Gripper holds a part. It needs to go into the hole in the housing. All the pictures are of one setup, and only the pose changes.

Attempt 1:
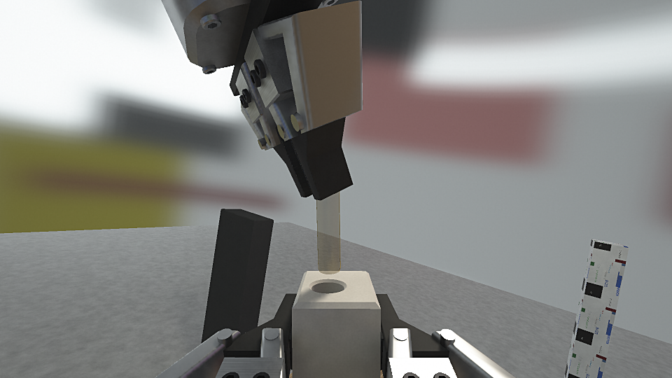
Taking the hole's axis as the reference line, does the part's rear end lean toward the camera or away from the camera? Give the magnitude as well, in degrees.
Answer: toward, 5.0 degrees
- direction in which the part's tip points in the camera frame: [0.02, 0.99, 0.12]

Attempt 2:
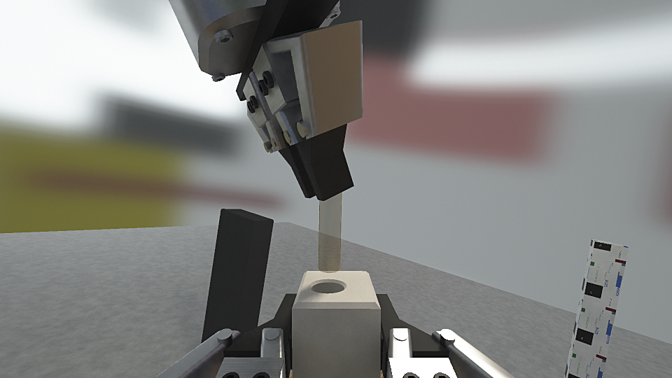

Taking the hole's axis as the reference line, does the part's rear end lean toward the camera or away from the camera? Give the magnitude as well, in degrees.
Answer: toward, 0.7 degrees
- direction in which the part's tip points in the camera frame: [-0.02, 1.00, 0.05]

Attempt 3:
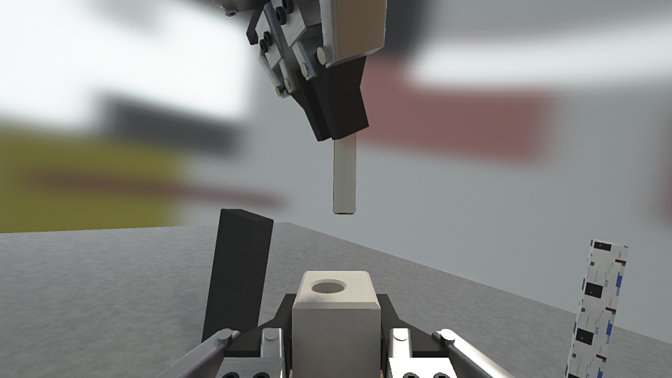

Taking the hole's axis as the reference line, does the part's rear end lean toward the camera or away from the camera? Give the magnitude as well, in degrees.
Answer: away, 2.1 degrees
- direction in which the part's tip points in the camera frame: [-0.01, 1.00, 0.00]

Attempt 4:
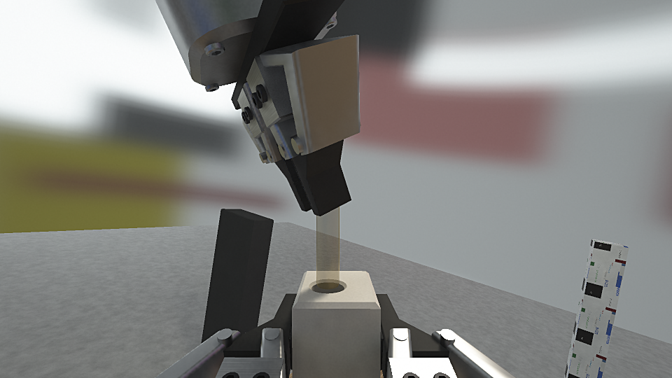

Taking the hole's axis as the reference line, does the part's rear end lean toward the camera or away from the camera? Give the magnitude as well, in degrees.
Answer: 0.0 degrees
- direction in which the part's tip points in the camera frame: [0.00, 1.00, 0.04]

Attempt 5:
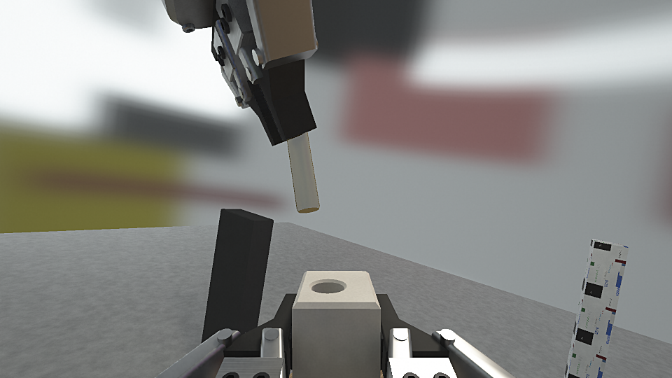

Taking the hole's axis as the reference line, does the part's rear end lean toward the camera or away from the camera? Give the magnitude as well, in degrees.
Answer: away, 19.1 degrees
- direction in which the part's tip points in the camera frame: [0.18, 0.94, -0.28]
